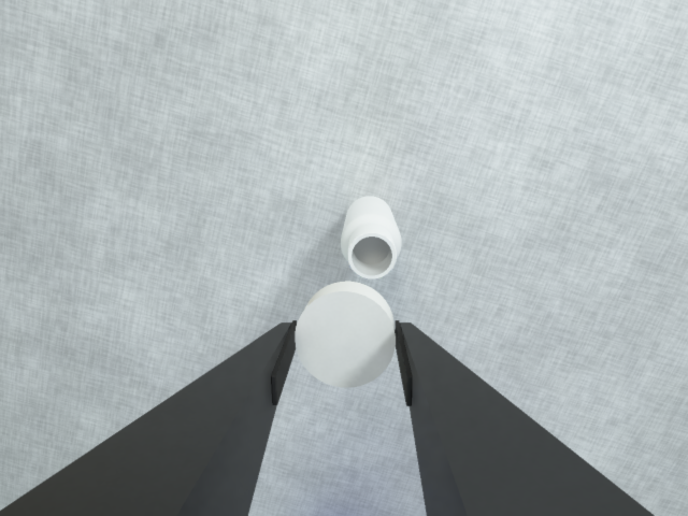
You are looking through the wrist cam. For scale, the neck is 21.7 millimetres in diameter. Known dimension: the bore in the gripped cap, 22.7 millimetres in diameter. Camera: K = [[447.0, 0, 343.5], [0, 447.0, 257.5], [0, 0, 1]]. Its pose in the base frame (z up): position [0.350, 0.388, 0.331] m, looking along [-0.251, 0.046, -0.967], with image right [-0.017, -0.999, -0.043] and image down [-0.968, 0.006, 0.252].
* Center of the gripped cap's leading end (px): [347, 325]
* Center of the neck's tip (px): [371, 256]
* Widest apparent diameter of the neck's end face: 48 px
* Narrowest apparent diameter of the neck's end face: 46 px
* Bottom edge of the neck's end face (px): [371, 279]
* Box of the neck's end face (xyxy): [348, 233, 395, 278]
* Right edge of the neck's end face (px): [395, 256]
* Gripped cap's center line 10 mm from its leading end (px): [345, 338]
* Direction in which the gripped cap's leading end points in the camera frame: [0.08, -0.17, 0.98]
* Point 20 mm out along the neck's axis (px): [372, 268]
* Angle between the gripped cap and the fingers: 4°
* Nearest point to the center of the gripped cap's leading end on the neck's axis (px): [376, 323]
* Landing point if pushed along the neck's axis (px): [353, 258]
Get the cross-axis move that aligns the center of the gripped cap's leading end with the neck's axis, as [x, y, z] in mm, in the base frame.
[0.7, -7.9, 0.0]
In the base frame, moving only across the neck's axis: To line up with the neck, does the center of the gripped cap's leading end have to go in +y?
No
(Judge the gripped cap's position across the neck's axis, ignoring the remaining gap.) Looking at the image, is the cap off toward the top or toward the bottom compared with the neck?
It's off toward the bottom of the image.
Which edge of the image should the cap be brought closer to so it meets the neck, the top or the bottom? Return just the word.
top
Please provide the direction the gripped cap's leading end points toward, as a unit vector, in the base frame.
[-0.08, -0.04, -1.00]
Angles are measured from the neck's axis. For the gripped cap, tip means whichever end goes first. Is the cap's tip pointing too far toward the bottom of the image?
Yes
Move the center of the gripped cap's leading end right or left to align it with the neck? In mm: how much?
Right, 8 mm
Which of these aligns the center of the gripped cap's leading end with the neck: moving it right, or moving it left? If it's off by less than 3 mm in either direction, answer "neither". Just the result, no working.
Right
